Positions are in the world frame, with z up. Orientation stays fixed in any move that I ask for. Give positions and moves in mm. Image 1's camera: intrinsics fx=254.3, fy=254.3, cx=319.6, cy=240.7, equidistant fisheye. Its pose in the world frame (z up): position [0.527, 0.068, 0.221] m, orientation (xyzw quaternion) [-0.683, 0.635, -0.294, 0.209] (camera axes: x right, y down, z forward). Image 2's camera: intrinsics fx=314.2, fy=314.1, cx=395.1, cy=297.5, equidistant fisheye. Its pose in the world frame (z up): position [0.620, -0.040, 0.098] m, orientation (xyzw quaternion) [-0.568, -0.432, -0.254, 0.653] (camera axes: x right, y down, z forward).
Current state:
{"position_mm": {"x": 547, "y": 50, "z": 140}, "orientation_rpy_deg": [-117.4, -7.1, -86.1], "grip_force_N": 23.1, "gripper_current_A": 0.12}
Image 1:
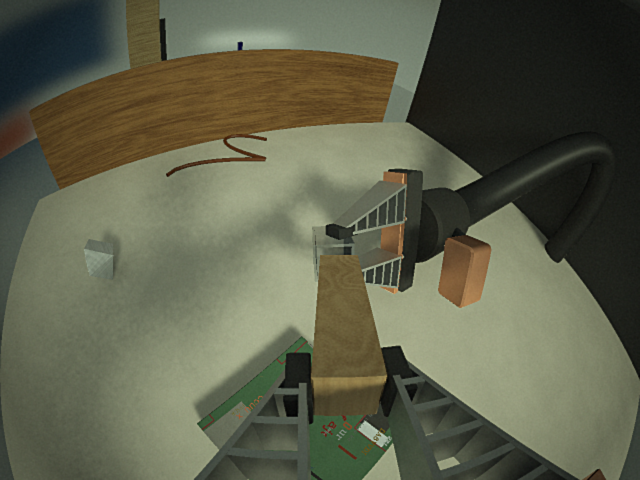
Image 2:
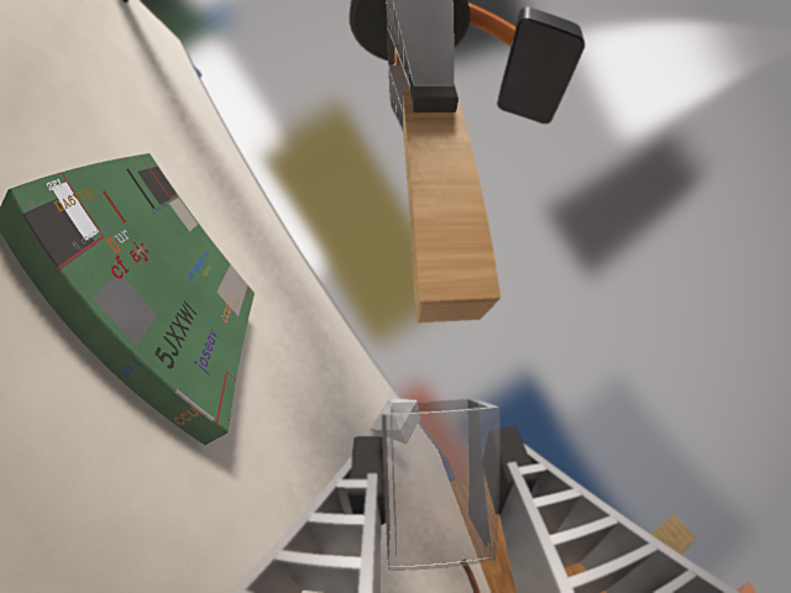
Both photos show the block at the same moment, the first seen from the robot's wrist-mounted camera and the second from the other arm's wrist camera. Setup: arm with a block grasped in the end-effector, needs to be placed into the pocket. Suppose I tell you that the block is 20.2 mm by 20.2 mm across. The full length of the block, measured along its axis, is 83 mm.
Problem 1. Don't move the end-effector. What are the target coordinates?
{"x": 547, "y": 50, "z": 140}
